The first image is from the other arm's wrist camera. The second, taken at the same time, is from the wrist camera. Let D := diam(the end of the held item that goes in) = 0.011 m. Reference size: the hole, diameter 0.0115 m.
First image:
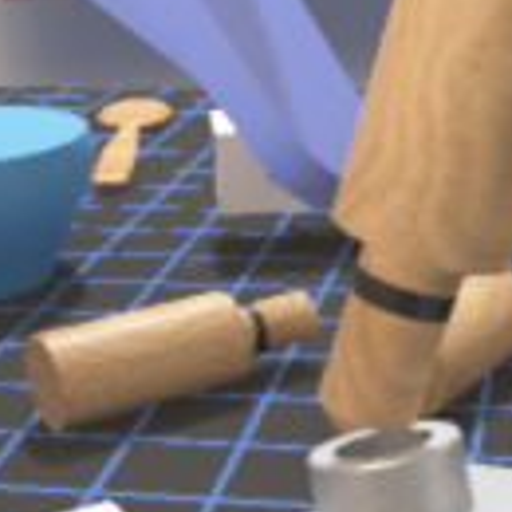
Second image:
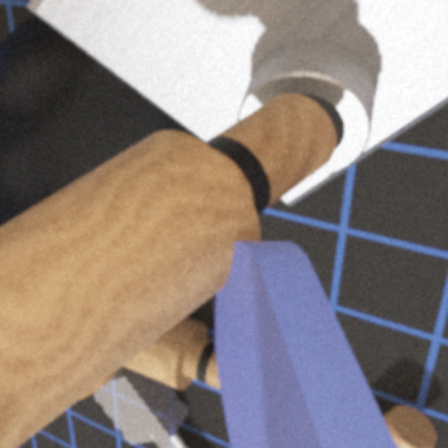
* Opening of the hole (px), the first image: (383, 443)
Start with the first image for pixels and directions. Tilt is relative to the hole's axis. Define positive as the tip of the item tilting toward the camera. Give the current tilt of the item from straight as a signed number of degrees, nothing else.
-10.0
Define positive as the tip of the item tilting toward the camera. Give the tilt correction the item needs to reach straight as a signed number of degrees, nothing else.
10.0
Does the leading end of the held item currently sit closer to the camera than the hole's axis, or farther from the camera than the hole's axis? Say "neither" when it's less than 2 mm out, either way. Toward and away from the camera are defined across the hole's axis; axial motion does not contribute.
Closer
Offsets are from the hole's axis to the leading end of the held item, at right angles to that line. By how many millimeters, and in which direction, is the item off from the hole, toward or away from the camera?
3 mm toward the camera
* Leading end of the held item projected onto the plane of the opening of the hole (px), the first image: (373, 451)
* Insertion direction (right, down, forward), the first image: [0.19, 0.96, 0.22]
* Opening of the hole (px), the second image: (300, 128)
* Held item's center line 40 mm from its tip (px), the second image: (62, 294)
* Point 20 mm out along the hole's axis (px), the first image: (349, 267)
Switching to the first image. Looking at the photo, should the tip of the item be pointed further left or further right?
It should be pointed further right.
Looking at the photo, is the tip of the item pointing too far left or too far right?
It's pointing too far left.
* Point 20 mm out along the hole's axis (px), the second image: (275, 227)
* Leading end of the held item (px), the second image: (300, 130)
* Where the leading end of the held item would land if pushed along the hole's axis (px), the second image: (306, 110)
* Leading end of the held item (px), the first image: (366, 411)
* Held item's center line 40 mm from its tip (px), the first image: (482, 48)
